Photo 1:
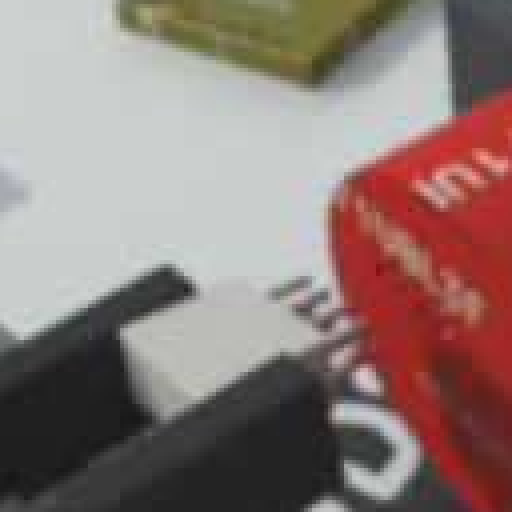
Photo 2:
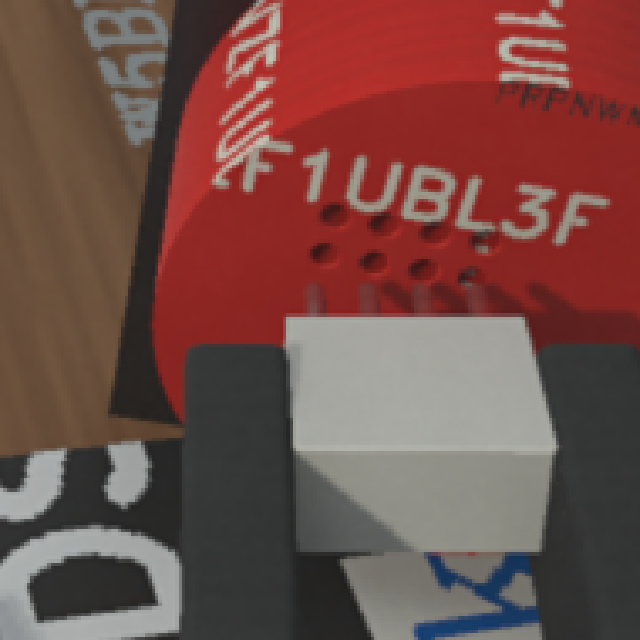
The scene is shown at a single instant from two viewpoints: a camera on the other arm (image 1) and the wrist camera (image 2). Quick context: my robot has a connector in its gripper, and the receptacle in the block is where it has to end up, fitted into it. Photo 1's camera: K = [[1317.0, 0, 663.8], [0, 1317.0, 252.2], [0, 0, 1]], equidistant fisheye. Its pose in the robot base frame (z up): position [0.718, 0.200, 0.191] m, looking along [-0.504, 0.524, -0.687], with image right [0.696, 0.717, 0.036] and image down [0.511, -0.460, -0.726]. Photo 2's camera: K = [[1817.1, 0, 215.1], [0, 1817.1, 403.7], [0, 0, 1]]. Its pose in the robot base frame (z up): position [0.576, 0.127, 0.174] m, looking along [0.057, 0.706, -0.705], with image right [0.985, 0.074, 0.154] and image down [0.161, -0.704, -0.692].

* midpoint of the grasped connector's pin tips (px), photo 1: [340, 315]
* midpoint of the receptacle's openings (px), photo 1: [410, 288]
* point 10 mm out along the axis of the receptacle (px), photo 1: [353, 322]
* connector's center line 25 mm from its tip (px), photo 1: [188, 387]
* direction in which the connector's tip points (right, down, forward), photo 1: [0.67, -0.35, 0.66]
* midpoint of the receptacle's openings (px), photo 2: [404, 249]
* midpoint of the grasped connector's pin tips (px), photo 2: [393, 314]
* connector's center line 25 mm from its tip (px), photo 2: [416, 474]
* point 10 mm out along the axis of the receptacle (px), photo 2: [404, 316]
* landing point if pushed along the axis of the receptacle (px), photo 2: [393, 239]
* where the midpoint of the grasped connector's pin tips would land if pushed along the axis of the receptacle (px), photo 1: [404, 277]
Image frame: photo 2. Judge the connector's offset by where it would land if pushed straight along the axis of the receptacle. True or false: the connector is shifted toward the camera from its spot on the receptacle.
True
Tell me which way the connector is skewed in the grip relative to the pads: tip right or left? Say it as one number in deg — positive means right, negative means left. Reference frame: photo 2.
0
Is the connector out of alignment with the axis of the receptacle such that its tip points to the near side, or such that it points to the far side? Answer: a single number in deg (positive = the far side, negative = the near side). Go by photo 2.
9
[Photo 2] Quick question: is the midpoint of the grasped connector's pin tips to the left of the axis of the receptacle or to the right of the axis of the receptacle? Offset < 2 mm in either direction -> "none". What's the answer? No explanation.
none
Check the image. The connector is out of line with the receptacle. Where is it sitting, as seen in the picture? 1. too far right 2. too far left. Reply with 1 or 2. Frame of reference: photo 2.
2
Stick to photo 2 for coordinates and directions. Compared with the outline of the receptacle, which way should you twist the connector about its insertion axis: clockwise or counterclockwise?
Twist it clockwise.
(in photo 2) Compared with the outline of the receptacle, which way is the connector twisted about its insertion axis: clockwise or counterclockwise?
It's twisted counterclockwise.
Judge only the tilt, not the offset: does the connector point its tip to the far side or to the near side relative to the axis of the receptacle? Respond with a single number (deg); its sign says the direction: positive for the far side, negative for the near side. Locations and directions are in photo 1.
9
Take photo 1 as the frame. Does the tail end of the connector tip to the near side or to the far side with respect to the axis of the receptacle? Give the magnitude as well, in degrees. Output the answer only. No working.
near side, 9°
